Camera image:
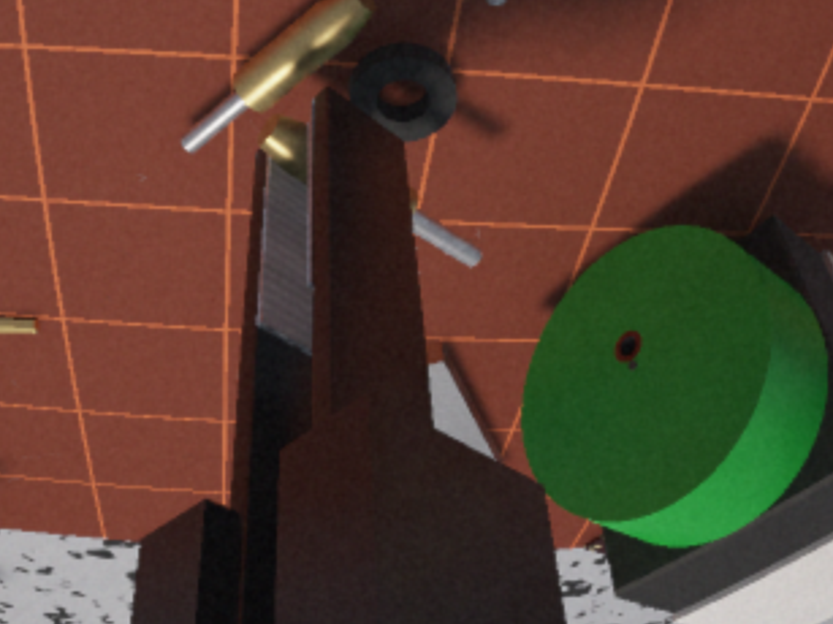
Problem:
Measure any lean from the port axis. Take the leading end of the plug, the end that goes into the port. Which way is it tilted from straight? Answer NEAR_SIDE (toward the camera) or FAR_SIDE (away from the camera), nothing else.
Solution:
NEAR_SIDE
